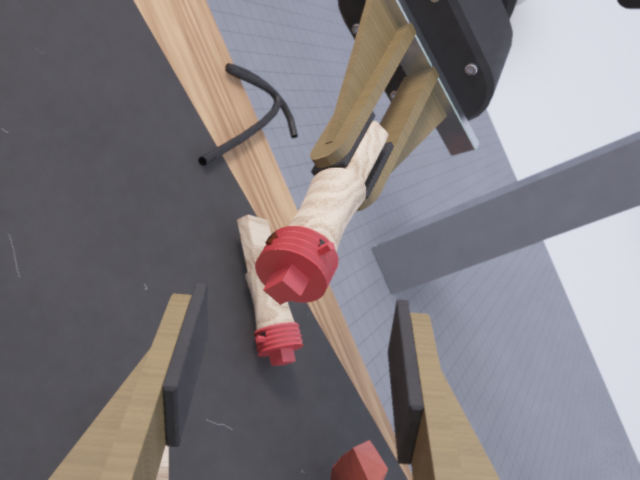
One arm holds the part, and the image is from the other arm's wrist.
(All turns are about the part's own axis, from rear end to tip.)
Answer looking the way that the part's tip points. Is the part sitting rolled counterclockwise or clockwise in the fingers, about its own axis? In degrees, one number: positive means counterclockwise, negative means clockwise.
-15.4

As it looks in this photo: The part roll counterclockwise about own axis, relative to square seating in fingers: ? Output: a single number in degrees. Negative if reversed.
+15.4

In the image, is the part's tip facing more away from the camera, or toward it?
Toward

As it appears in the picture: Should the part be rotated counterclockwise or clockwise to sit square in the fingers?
Clockwise
